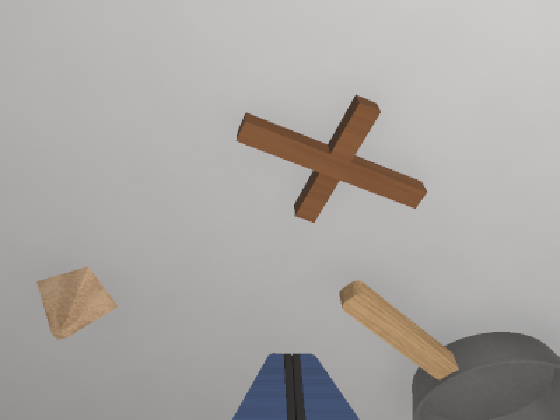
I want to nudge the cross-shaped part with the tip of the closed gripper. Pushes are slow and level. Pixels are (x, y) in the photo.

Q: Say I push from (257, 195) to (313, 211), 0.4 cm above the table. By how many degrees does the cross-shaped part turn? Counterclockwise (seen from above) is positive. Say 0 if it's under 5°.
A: 20

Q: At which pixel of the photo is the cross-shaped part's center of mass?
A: (333, 162)

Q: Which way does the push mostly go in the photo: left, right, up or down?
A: right
